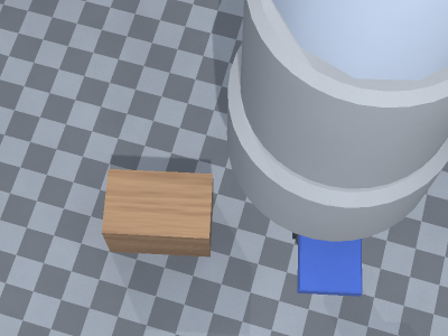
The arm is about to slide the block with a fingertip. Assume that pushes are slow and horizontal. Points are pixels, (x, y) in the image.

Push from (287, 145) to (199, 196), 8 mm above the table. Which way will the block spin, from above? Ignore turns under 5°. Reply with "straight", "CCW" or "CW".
straight
